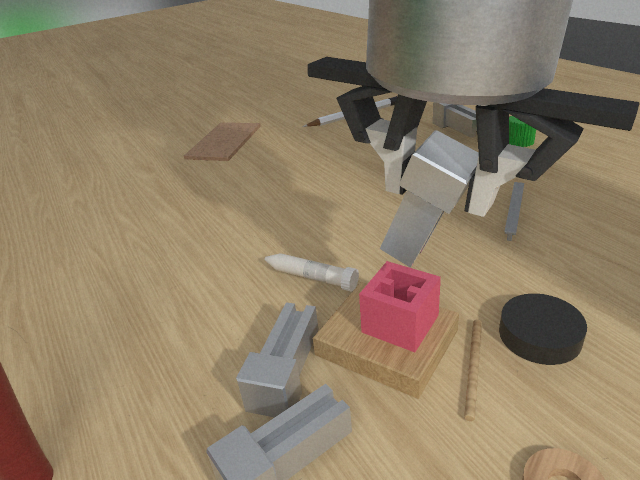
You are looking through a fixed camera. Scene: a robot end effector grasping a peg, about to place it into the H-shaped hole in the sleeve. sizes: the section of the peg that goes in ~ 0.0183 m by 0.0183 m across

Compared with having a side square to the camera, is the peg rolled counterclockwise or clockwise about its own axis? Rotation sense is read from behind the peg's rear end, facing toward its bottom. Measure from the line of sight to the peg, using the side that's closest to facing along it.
clockwise
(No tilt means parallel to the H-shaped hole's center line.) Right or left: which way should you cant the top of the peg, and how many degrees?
Left, 19 degrees
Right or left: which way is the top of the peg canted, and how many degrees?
Right, 19 degrees
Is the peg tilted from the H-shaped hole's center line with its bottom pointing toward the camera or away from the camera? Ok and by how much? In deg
away, 11°
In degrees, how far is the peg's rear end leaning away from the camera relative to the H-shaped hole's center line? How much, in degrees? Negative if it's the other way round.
-11
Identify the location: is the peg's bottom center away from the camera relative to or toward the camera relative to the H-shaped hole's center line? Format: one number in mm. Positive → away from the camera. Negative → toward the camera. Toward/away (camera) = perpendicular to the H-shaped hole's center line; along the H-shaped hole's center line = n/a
7
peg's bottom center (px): [402, 248]
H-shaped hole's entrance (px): [400, 285]
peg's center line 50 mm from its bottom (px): [439, 176]
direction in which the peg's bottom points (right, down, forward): [-0.22, 0.66, 0.72]
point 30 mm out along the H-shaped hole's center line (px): [400, 238]
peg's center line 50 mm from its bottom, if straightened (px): [402, 160]
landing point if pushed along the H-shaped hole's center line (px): [402, 276]
